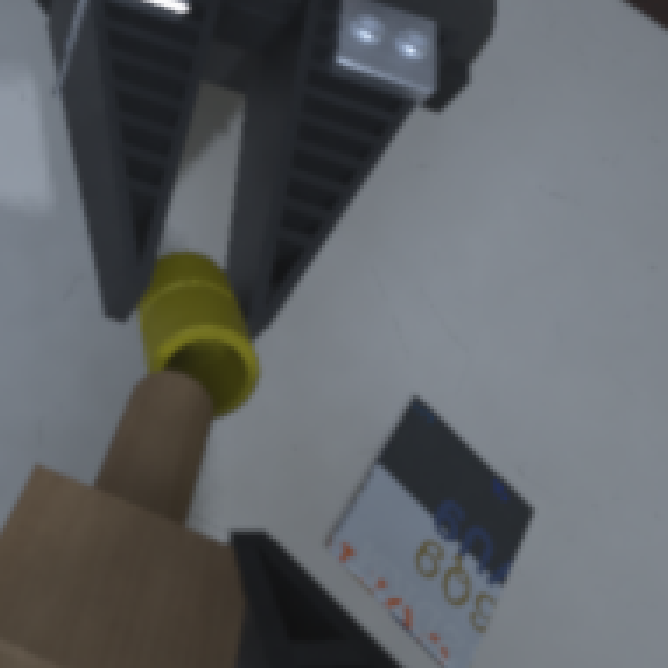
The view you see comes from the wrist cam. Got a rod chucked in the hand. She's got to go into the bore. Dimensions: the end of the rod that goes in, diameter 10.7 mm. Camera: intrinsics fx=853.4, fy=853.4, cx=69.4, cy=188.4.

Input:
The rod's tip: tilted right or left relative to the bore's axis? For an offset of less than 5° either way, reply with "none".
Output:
Right
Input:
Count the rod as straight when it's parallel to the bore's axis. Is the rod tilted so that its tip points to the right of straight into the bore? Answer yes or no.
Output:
yes
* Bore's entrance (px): (204, 376)
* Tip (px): (171, 407)
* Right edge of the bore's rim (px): (246, 367)
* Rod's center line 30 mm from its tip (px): (109, 595)
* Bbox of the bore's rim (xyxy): [161, 339, 247, 411]
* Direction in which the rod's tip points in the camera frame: [0.30, -0.37, 0.88]
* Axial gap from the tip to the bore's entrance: 5.5 mm
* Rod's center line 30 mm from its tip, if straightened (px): (208, 601)
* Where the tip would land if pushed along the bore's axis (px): (166, 382)
